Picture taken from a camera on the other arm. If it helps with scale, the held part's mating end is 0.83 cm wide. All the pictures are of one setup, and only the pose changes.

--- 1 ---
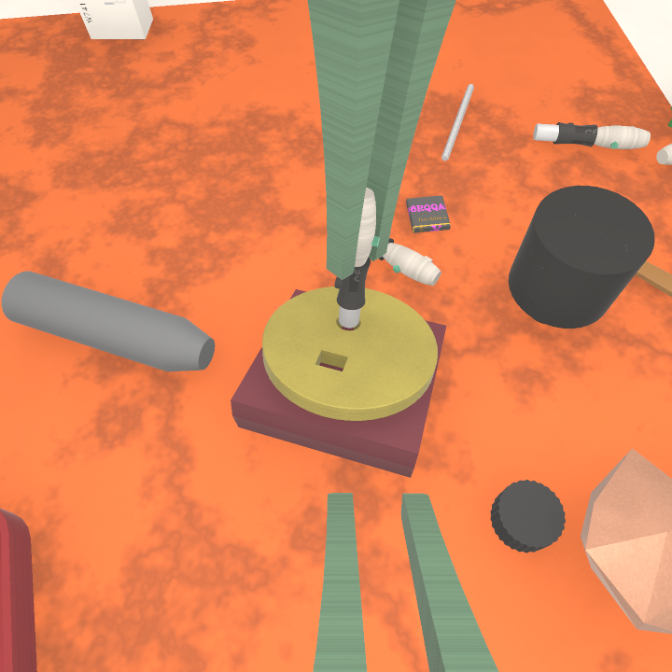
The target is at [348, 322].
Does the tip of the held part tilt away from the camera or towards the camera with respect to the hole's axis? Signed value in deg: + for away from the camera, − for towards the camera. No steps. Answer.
2
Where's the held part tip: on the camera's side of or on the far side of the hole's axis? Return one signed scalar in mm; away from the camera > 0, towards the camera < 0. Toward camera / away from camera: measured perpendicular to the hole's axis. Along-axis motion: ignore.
-0.1
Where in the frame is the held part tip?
[348, 321]
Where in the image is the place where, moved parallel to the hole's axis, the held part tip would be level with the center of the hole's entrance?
[348, 322]
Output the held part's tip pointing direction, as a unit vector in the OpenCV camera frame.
[-0.06, 0.71, 0.71]
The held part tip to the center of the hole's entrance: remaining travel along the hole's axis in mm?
0.6 mm

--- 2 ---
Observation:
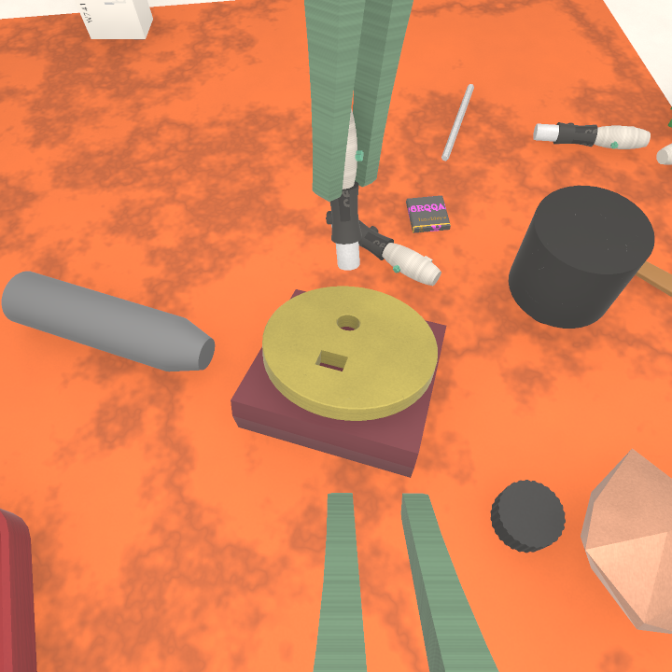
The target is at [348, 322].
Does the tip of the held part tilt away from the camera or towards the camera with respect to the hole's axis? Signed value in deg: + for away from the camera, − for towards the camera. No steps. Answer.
-9
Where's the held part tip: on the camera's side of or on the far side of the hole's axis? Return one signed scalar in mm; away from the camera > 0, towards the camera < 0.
2.3
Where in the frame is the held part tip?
[348, 265]
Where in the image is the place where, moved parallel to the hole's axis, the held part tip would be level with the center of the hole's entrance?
[343, 317]
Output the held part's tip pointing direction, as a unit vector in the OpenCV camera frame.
[0.08, 0.83, 0.56]
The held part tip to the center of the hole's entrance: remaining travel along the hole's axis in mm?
26.1 mm

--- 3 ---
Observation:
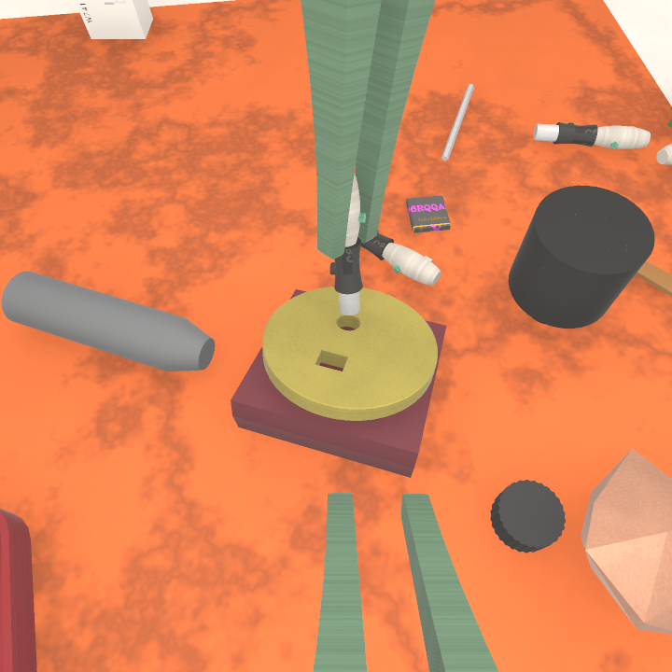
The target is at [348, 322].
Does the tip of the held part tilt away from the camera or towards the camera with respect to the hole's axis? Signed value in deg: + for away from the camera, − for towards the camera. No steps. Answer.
-5
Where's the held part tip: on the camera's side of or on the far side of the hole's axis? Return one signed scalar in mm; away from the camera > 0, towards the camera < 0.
2.6
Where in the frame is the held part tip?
[350, 309]
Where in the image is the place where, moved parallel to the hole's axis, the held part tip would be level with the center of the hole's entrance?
[349, 317]
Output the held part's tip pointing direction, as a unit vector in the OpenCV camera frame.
[0.07, 0.79, 0.60]
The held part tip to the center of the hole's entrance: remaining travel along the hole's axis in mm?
4.3 mm

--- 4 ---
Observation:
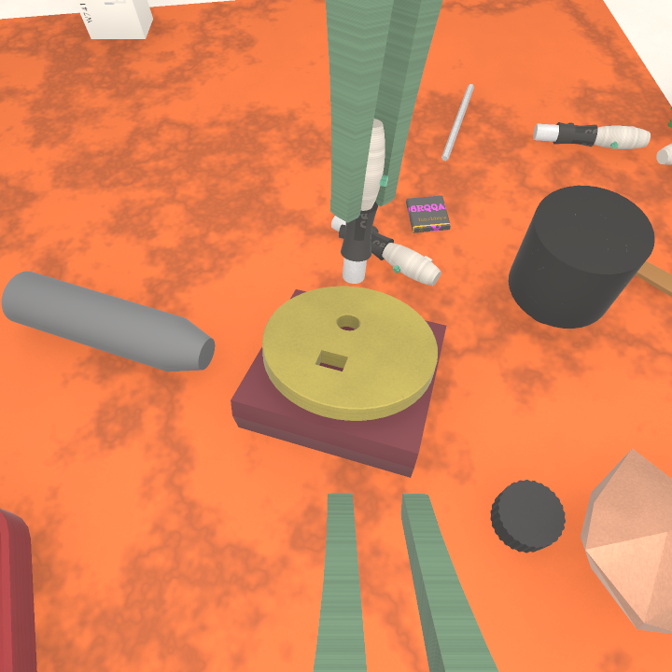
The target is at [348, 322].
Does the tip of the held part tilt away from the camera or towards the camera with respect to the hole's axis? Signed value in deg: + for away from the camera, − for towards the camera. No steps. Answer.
0
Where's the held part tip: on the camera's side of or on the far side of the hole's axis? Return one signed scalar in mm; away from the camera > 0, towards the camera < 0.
0.0
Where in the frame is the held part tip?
[353, 277]
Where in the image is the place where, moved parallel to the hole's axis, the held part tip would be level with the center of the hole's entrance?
[348, 322]
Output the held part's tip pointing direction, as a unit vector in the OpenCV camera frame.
[-0.07, 0.73, 0.68]
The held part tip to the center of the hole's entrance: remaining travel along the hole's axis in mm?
22.5 mm

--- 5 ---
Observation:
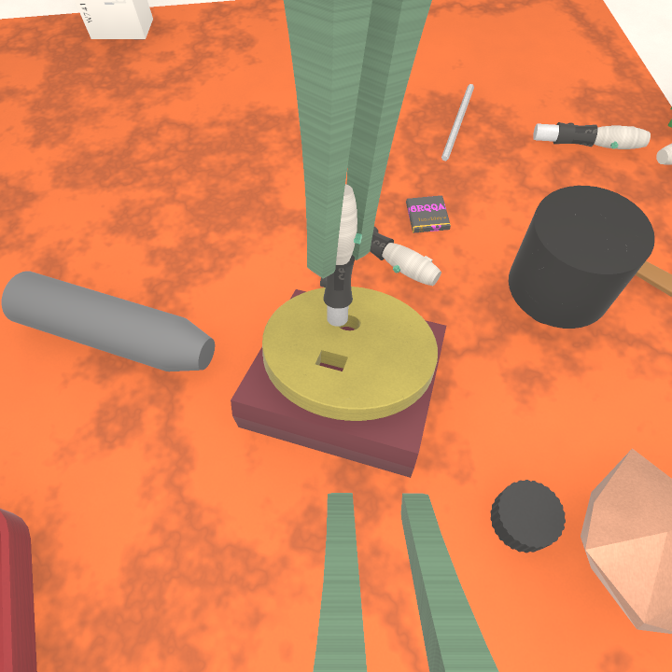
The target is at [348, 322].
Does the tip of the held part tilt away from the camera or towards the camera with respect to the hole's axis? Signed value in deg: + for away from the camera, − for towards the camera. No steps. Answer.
3
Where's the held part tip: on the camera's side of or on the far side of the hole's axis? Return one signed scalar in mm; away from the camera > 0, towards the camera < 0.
-2.1
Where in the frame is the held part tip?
[337, 319]
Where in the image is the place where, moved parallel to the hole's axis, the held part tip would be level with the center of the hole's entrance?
[336, 324]
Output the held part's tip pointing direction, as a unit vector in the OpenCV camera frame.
[-0.02, 0.69, 0.72]
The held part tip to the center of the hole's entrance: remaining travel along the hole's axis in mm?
2.8 mm

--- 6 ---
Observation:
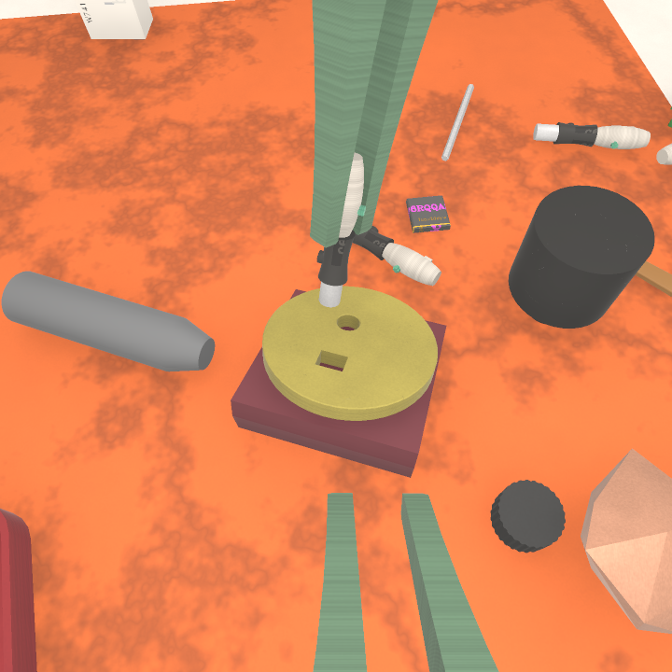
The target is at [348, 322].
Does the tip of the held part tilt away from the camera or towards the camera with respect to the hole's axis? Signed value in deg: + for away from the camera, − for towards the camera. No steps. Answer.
-4
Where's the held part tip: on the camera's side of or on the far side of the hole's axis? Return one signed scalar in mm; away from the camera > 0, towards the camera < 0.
-0.6
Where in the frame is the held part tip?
[329, 301]
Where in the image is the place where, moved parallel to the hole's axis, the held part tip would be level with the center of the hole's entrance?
[327, 321]
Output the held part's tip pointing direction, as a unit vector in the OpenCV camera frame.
[-0.13, 0.77, 0.63]
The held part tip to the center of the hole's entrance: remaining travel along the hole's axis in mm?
10.4 mm

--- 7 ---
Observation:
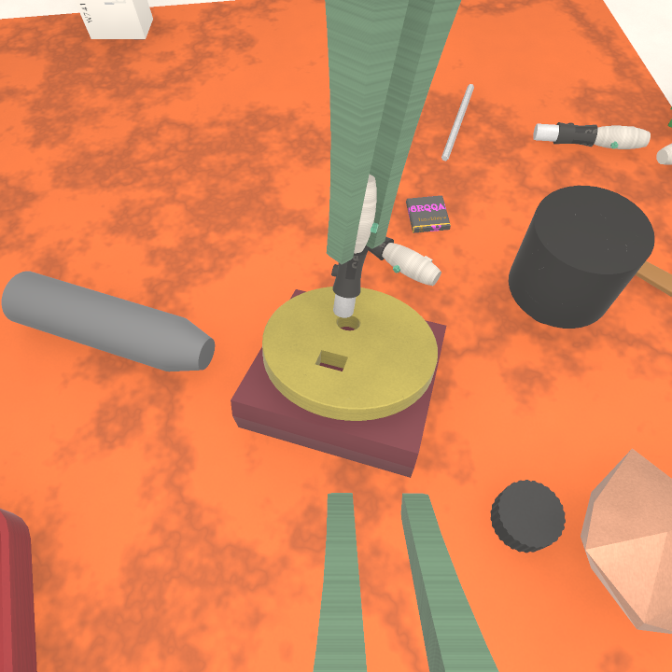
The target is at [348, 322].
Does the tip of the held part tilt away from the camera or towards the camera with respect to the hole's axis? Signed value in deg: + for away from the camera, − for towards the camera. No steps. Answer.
-3
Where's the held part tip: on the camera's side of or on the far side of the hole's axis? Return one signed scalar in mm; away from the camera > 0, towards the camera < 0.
4.6
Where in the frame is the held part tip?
[343, 311]
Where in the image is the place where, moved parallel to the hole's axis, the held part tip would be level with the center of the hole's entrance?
[342, 314]
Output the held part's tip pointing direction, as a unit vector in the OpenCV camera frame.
[-0.12, 0.76, 0.64]
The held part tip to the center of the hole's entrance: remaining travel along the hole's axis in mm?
1.2 mm

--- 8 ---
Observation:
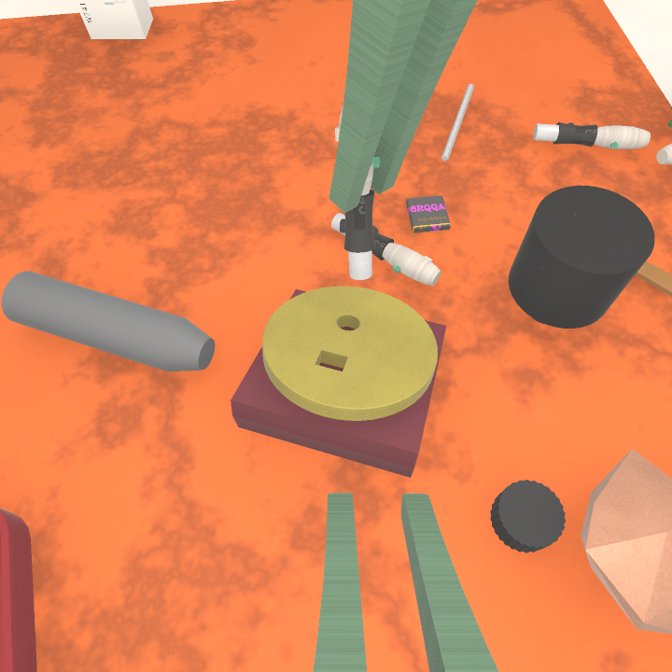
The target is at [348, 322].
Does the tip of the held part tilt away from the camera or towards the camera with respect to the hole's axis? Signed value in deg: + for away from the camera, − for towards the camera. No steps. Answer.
-12
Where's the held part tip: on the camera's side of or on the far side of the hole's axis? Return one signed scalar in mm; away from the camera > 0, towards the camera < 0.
-3.4
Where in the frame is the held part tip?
[360, 275]
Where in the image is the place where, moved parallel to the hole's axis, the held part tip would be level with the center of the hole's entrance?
[354, 328]
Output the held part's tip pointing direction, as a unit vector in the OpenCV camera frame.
[0.06, 0.86, 0.51]
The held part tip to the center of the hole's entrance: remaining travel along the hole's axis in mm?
26.2 mm
